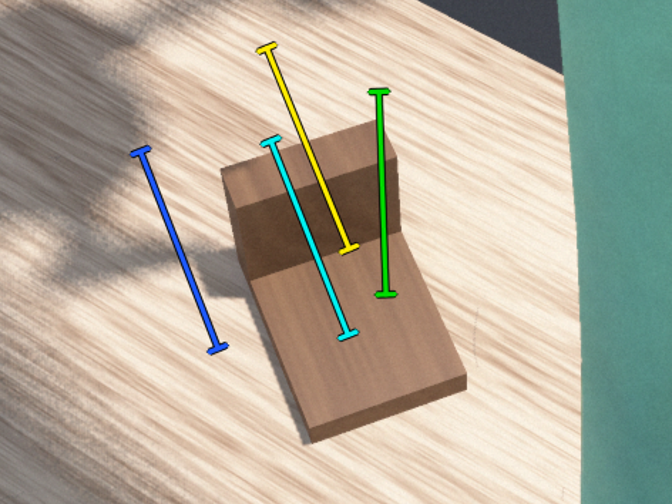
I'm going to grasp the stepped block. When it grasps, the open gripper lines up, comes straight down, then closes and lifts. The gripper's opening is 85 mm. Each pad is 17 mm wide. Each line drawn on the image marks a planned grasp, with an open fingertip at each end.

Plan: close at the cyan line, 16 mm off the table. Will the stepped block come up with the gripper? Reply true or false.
true
